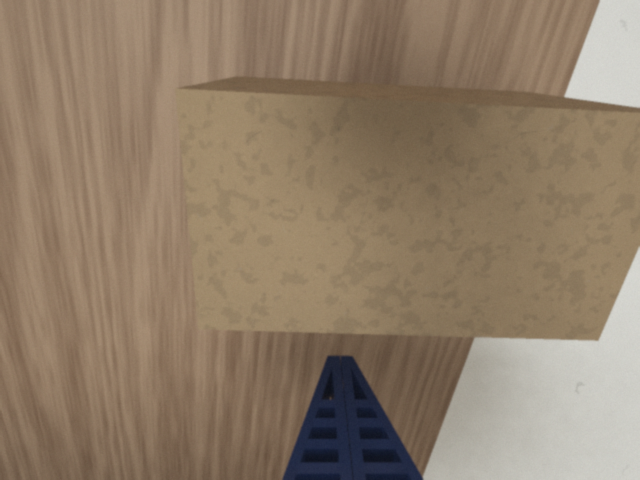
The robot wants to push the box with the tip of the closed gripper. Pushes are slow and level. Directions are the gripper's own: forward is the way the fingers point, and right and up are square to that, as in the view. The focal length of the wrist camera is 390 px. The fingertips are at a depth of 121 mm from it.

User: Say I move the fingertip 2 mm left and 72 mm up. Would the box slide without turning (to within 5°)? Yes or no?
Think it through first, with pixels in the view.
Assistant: The push goes from (339, 369) to (344, 131).
In the view, it goes mostly up.
The center of mass is at (391, 189). Projected to the push's height, it's at (399, 202).
The push's line passes left of the center of mass.
Pushing up, left of the center of mass, turns it clockwise.
Answer: No

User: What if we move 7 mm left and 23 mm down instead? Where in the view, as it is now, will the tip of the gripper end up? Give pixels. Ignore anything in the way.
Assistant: (315, 421)
